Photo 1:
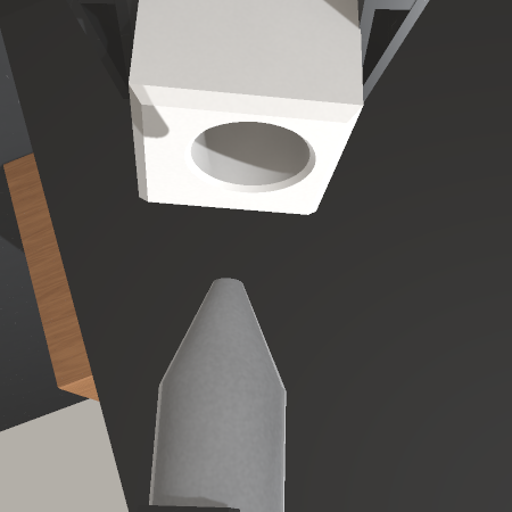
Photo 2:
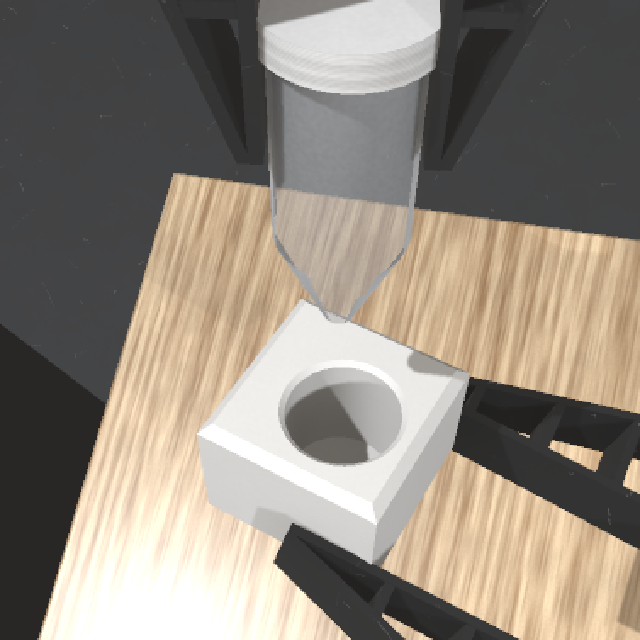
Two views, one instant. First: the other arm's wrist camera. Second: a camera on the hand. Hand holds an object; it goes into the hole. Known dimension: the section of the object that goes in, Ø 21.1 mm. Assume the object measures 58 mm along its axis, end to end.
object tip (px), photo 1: (227, 283)
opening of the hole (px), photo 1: (249, 160)
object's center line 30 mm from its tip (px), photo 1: (219, 458)
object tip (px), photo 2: (338, 311)
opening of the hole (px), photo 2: (343, 411)
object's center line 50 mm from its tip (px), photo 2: (348, 47)
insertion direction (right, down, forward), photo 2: [-0.02, 0.53, 0.85]
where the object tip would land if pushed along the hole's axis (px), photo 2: (335, 393)
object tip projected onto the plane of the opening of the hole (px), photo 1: (233, 168)
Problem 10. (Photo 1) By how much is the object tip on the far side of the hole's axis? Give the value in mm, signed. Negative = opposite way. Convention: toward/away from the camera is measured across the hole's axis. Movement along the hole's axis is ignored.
3
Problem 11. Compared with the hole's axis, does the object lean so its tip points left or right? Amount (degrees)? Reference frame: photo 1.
0°
